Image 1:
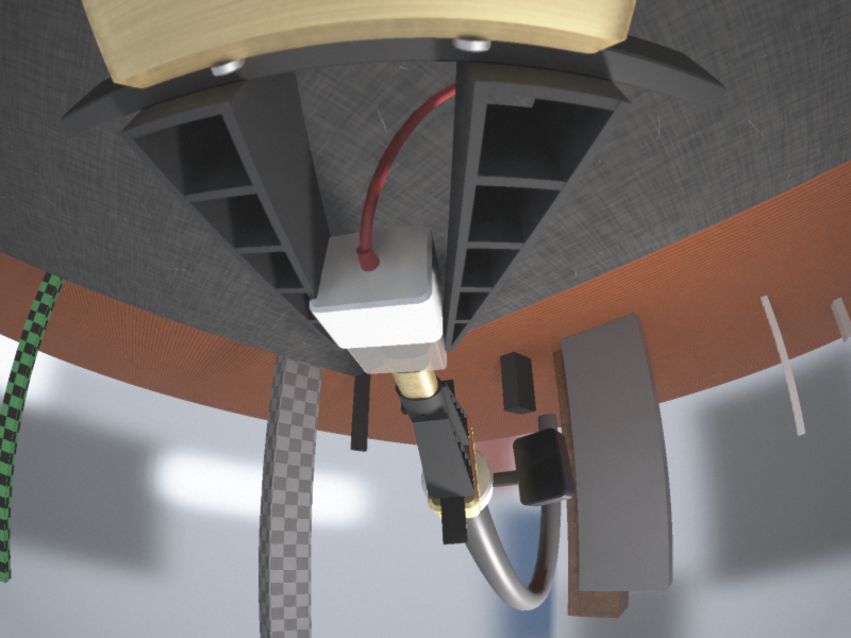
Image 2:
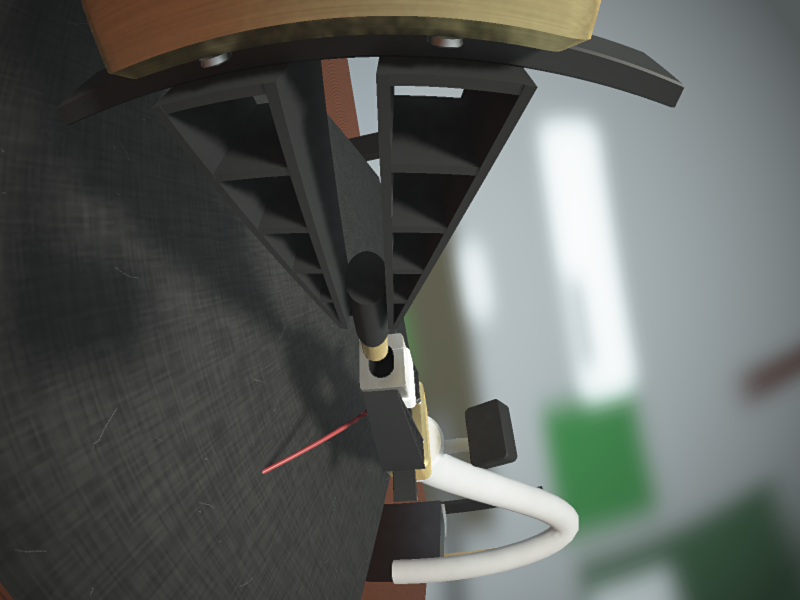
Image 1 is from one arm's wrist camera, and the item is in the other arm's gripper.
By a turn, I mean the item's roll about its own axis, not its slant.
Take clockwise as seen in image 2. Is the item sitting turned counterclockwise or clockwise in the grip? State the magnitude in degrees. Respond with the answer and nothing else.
4° counterclockwise
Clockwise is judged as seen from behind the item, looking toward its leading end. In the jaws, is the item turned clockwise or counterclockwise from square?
Counterclockwise
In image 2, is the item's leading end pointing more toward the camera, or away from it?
Away
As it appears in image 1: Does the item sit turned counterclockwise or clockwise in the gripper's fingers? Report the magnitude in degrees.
4° clockwise
